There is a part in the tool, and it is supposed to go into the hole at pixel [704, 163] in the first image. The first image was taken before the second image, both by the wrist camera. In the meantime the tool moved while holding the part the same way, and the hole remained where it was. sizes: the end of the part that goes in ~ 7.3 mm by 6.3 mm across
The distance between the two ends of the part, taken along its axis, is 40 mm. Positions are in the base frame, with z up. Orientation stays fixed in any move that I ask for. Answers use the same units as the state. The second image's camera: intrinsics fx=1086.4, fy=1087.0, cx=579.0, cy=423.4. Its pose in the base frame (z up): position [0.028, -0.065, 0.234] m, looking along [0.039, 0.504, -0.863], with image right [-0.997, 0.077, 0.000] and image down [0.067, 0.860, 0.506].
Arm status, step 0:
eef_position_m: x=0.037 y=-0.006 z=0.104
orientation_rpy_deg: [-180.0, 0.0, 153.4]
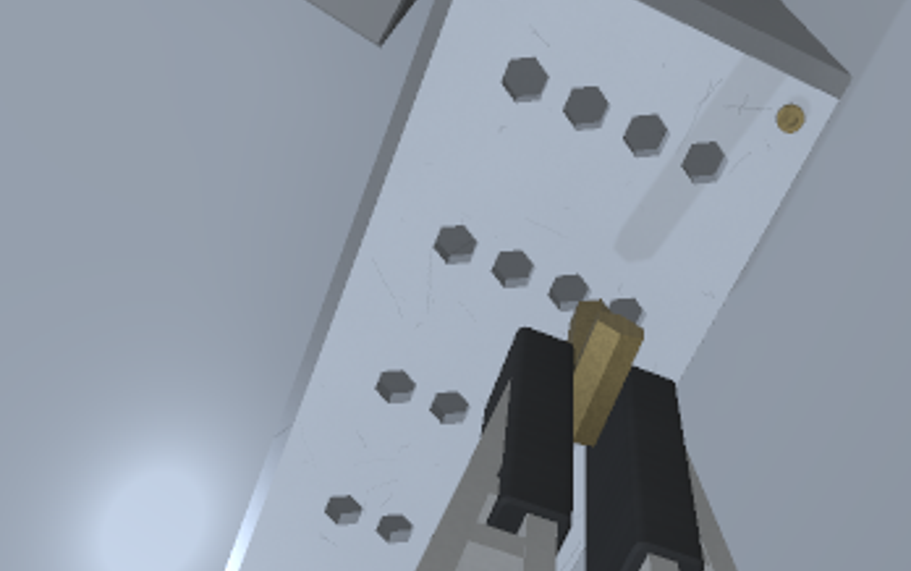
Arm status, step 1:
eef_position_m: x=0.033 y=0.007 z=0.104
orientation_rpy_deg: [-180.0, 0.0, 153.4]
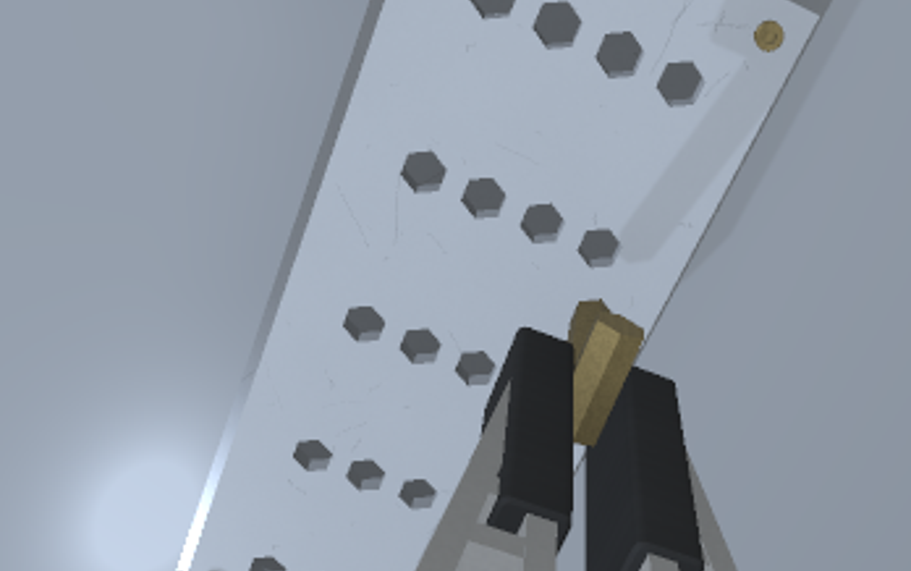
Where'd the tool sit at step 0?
x=0.037 y=-0.006 z=0.104
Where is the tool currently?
x=0.033 y=0.007 z=0.104
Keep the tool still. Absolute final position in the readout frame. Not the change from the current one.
x=0.033 y=0.007 z=0.104
